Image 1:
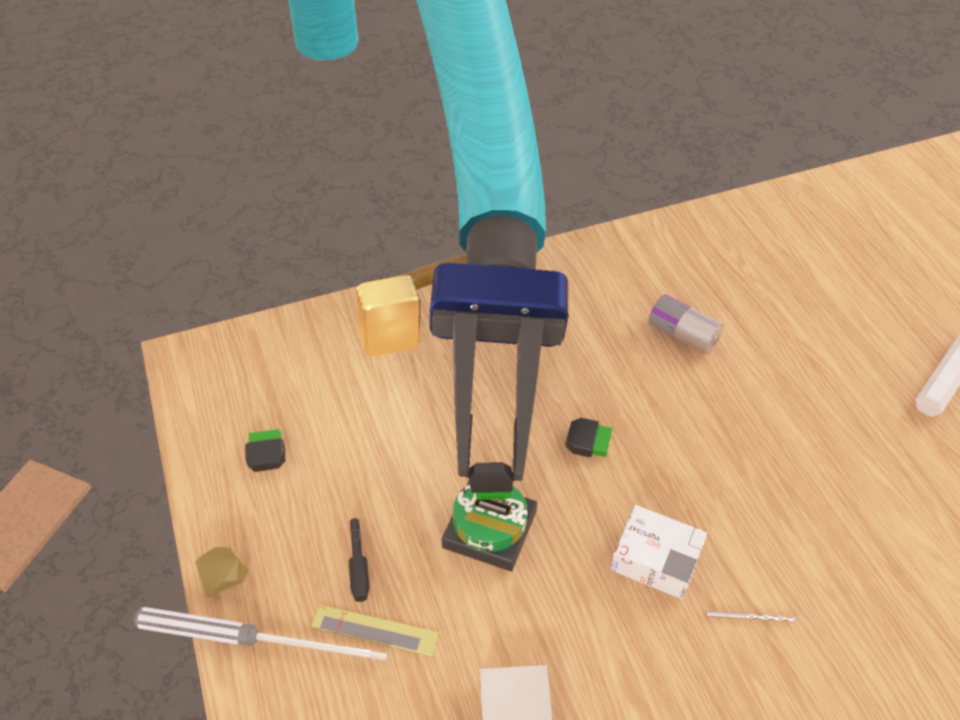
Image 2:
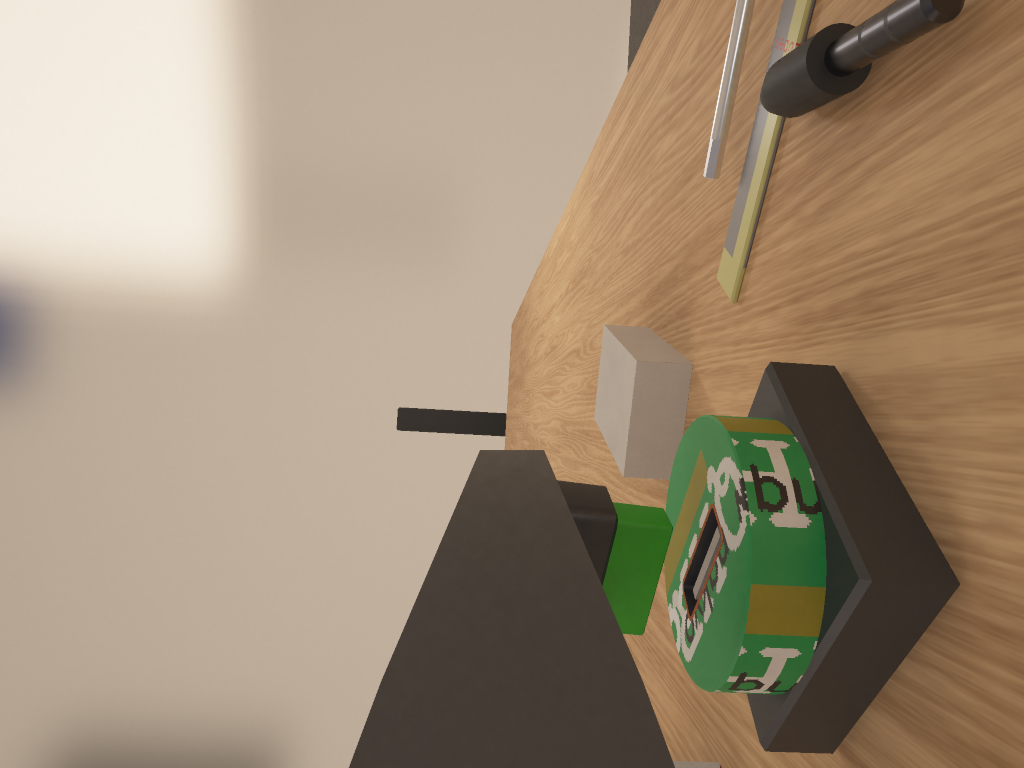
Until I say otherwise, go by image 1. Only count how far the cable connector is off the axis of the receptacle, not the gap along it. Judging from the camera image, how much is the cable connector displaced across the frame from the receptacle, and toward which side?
0.7 mm toward the right
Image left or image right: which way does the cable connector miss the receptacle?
Image right
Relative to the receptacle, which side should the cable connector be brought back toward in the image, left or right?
Left
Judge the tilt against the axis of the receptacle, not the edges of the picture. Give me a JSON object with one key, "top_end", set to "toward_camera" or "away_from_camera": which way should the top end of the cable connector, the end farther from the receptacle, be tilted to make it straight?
{"top_end": "toward_camera"}
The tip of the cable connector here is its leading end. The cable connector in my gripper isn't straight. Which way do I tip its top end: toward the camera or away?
Toward the camera.
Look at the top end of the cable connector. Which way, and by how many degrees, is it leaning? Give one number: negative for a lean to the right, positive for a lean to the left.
+5°
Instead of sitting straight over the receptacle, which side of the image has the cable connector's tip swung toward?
Right
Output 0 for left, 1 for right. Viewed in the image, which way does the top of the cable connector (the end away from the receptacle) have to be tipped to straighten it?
1
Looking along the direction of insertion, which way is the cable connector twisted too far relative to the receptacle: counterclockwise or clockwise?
counterclockwise
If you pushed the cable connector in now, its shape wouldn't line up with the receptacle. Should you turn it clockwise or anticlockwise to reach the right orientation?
Turn it clockwise.
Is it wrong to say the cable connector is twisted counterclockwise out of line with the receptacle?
No
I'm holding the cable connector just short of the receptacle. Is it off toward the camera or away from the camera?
It's off away from the camera.
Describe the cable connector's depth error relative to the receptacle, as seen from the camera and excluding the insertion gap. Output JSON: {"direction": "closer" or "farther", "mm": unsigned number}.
{"direction": "farther", "mm": 2.3}
